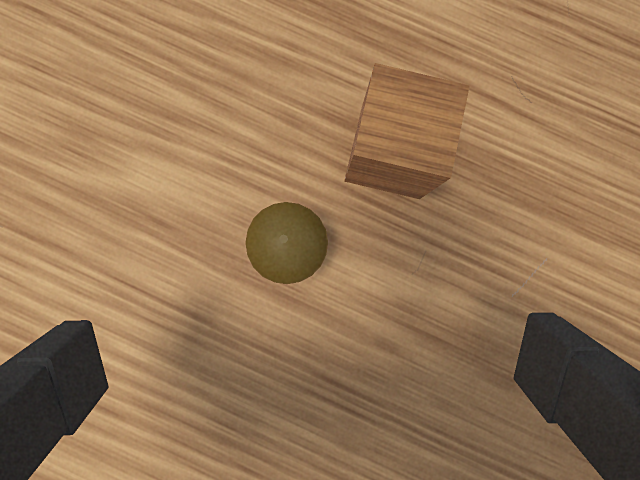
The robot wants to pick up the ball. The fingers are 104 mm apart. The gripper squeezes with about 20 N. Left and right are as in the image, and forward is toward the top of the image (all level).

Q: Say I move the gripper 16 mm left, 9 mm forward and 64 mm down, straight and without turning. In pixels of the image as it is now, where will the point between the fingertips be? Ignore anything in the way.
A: (275, 296)

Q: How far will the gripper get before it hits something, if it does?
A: About 52 mm
